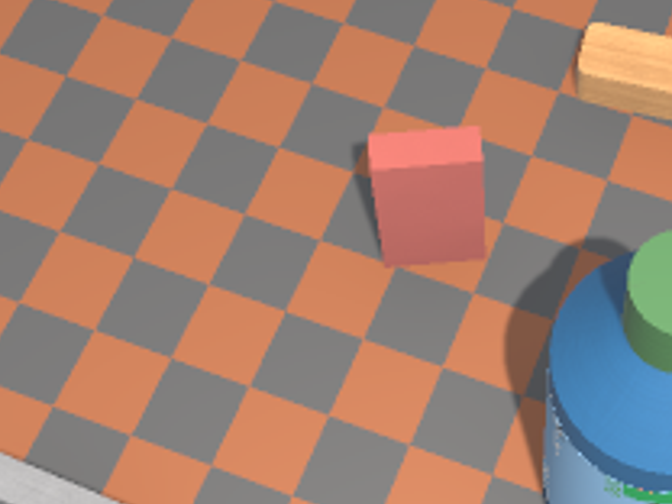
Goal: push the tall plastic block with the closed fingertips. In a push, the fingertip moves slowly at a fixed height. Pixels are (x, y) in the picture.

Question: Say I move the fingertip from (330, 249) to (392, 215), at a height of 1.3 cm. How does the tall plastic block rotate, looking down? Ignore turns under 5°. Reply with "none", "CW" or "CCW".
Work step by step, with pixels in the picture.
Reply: In the picture, it goes mostly right.
The center of mass is at (429, 200). Projected to the push's height, it's at (432, 229).
The push's line passes above the center of mass.
Pushing right, above the center of mass, turns it clockwise.
Answer: CW
